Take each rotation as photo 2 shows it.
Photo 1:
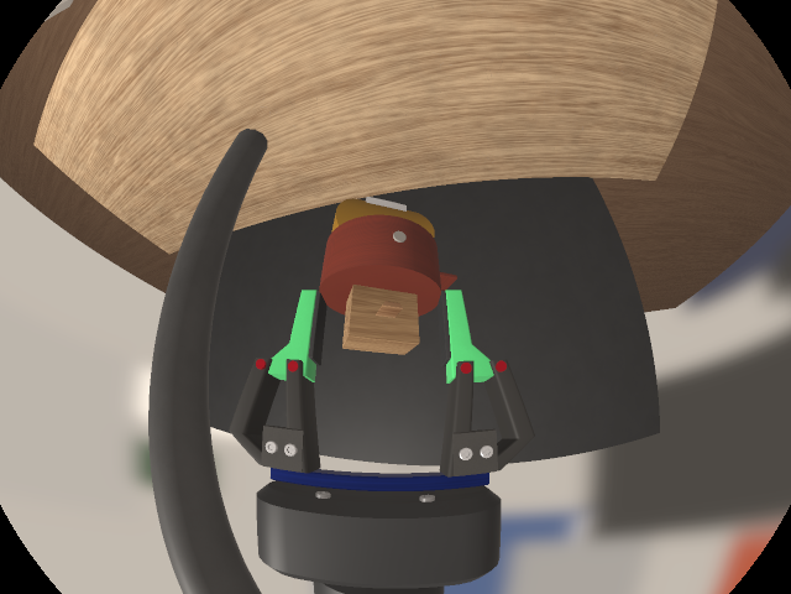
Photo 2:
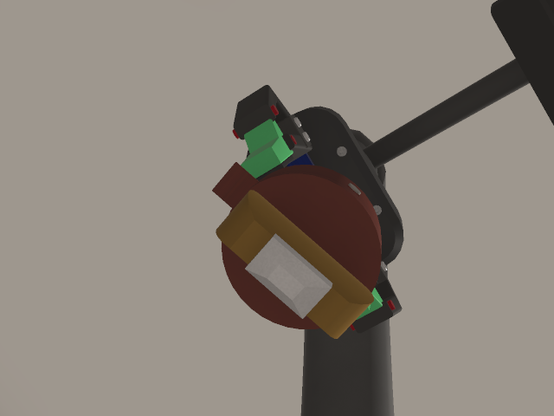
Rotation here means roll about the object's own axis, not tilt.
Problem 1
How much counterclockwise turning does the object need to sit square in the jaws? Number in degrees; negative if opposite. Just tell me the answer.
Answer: -18

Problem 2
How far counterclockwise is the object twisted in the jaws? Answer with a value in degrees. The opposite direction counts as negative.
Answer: 18

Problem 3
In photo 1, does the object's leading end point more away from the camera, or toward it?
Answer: away
